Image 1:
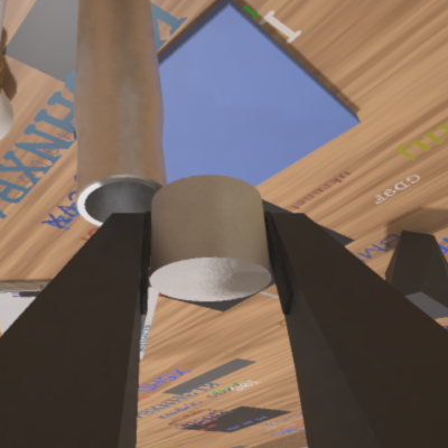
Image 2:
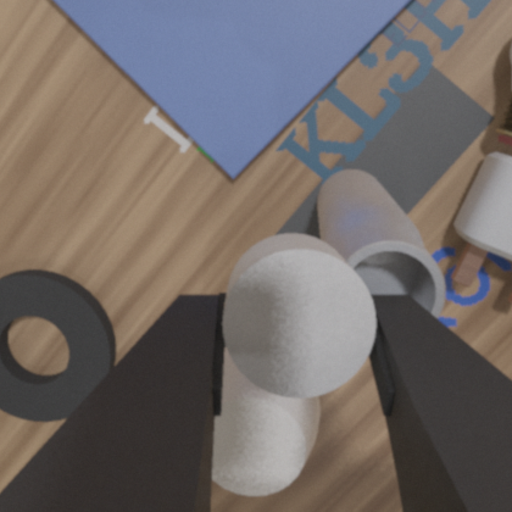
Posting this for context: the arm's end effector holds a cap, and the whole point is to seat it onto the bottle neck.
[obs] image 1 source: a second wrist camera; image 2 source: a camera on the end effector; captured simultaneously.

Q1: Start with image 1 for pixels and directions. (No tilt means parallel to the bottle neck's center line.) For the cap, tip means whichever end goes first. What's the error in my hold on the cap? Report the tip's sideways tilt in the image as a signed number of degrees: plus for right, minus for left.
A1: 5.8°
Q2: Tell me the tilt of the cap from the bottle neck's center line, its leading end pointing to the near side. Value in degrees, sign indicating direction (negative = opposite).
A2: 5.1
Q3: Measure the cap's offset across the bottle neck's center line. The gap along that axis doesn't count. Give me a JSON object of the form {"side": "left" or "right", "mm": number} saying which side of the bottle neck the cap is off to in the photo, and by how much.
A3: {"side": "right", "mm": 19.8}
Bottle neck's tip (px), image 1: (123, 204)
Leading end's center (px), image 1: (206, 203)
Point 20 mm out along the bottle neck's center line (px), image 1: (126, 282)
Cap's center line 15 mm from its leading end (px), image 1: (209, 263)
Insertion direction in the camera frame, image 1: [-0.10, -0.75, 0.65]
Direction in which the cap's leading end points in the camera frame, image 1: [0.00, -0.81, 0.58]
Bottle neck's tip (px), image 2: (389, 294)
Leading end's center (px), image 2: (291, 296)
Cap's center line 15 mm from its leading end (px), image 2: (297, 317)
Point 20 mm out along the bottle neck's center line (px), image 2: (406, 334)
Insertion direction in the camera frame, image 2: [0.10, -0.21, 0.97]
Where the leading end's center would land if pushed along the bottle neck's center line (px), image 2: (291, 293)
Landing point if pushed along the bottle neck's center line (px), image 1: (205, 197)
